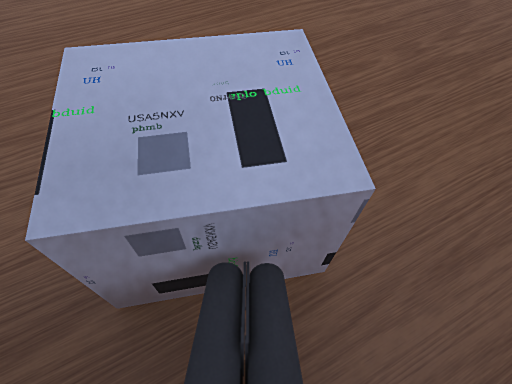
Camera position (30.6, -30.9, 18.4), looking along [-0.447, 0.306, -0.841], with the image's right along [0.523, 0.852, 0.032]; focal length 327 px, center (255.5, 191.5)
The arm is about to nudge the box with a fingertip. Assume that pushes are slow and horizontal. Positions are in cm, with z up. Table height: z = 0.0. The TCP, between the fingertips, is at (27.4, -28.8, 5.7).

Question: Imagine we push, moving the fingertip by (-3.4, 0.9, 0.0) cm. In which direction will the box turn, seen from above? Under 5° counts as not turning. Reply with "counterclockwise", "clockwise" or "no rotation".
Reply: no rotation

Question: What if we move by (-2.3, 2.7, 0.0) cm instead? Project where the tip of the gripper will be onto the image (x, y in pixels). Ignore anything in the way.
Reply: (273, 210)

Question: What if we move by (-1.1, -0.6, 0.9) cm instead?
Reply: (217, 260)

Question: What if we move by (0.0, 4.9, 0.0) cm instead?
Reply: (342, 227)

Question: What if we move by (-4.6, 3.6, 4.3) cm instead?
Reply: (265, 95)

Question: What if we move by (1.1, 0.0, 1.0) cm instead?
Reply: (262, 304)

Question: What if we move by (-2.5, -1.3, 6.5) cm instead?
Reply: (147, 145)

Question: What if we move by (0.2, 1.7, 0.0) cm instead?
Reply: (285, 267)

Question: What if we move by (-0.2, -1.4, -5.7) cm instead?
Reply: (220, 328)
